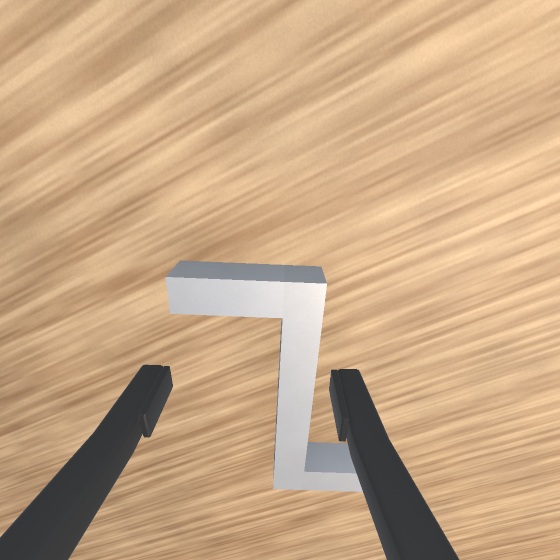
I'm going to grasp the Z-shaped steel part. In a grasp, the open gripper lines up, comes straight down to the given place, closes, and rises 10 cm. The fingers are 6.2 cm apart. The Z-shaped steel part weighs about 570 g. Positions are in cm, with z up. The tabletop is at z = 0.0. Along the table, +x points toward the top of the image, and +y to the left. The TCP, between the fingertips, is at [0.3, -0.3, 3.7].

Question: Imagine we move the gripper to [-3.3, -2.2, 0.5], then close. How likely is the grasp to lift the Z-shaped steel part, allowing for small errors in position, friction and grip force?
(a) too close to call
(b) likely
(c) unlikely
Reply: b

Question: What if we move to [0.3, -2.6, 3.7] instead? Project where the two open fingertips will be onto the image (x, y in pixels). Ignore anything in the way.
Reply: [230, 376] and [388, 379]

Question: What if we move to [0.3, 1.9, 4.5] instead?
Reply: [105, 391] and [274, 395]

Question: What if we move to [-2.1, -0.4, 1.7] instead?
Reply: [194, 386] and [321, 389]
